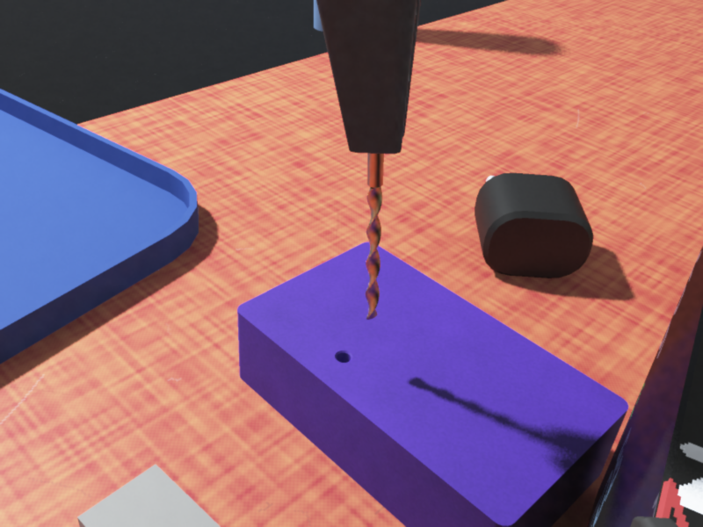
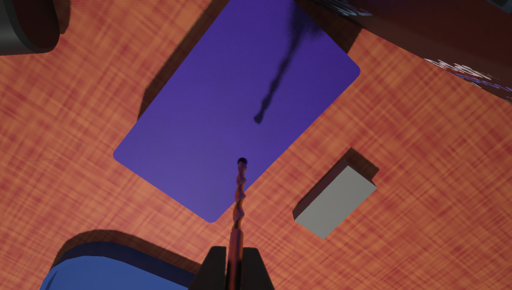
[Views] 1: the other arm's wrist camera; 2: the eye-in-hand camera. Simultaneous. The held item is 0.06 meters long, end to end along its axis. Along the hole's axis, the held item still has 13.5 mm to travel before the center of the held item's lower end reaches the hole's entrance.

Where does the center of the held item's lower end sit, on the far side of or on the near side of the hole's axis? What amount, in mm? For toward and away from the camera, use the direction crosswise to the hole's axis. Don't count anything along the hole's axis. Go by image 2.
Near side, 5.6 mm
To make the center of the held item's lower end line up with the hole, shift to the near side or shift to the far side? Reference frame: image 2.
Far side
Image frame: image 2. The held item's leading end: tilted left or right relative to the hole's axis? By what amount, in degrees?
Right, 2°
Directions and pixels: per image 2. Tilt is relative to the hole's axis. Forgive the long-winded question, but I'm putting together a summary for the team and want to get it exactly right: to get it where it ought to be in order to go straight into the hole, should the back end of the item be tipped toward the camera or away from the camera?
Toward
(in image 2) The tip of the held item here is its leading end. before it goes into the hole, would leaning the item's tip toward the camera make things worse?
yes
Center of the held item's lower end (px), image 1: x=371, y=316
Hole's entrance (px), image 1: x=343, y=356
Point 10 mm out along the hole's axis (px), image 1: x=346, y=324
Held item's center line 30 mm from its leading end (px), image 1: x=374, y=199
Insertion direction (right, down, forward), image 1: [-0.07, 0.81, 0.59]
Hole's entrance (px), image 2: x=242, y=162
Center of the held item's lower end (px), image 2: x=242, y=164
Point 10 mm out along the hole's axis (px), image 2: x=242, y=174
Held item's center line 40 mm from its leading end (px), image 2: x=235, y=254
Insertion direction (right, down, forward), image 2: [-0.03, -0.38, 0.92]
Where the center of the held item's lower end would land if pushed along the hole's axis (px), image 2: x=243, y=148
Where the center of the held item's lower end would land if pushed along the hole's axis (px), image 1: x=367, y=360
